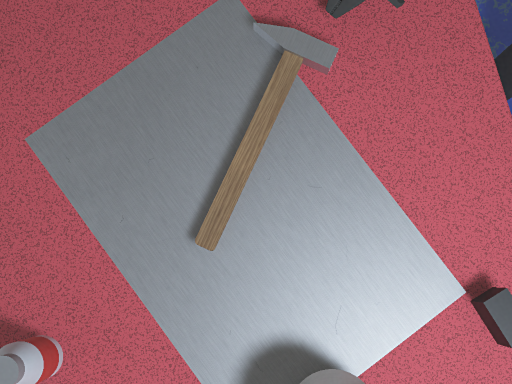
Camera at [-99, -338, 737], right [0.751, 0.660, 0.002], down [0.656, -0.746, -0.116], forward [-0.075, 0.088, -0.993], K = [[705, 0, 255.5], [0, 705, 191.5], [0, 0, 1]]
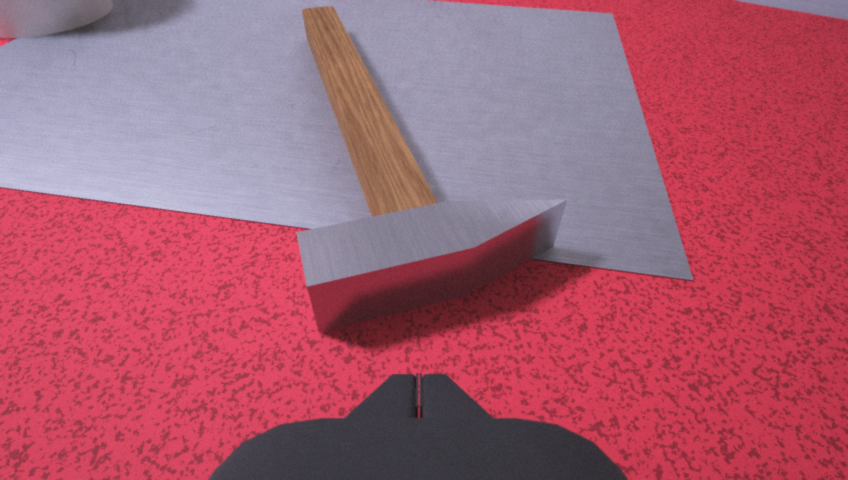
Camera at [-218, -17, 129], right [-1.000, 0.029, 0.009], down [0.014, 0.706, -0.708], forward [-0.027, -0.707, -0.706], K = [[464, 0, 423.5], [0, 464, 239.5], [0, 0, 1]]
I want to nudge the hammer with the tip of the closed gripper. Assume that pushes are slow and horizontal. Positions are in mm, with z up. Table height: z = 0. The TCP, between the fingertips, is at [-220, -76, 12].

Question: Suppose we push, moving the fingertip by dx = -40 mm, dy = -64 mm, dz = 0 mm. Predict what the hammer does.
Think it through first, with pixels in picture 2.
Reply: The push goes from [419, 391] to [525, 224].
In picture 2, it goes mostly up.
The center of mass is at [404, 225].
The push's line passes right of the center of mass.
Pushing up, right of the center of mass, turns it counterclockwise.
Answer: It slides, and turns counterclockwise by about 10° (seen from above).

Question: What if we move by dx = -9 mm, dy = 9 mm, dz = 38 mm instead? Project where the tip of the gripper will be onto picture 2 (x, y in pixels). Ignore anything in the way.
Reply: [463, 342]

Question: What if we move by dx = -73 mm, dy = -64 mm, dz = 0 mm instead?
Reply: [611, 223]

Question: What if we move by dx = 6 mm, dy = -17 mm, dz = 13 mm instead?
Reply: [394, 310]

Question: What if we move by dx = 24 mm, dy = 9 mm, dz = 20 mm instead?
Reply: [310, 387]
